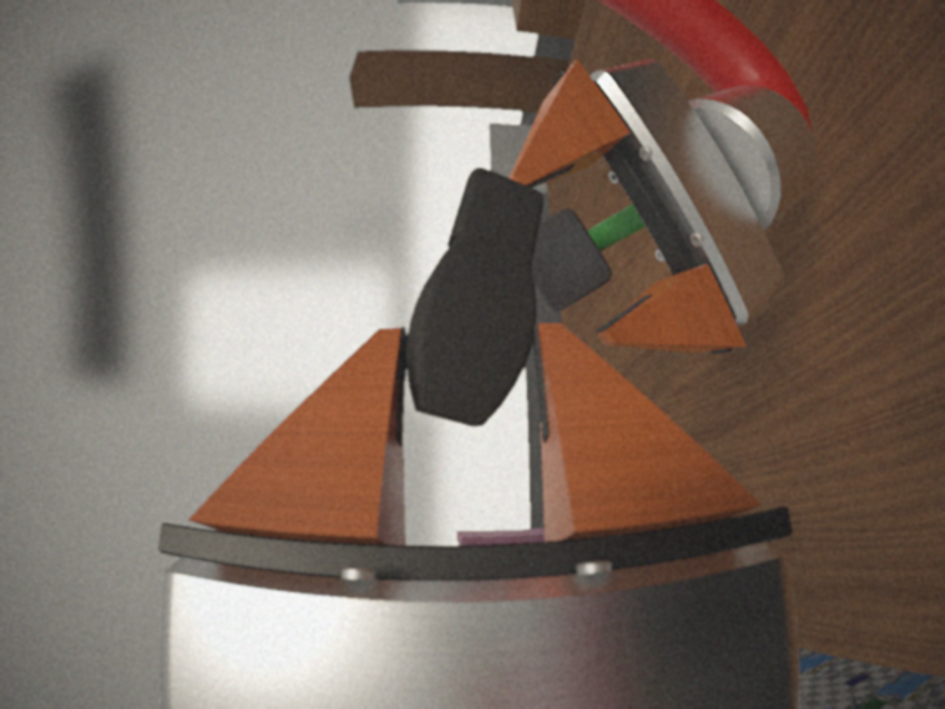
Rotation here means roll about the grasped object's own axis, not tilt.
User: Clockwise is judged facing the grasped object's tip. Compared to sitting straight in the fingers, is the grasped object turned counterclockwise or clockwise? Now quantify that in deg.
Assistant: Counterclockwise, 19°
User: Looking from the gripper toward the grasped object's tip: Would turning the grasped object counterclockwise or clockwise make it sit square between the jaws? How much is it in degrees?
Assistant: Counterclockwise, 19°
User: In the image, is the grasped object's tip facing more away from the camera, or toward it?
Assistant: Away
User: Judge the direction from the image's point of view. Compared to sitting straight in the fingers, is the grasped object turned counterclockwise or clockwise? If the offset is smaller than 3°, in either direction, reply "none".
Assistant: Clockwise
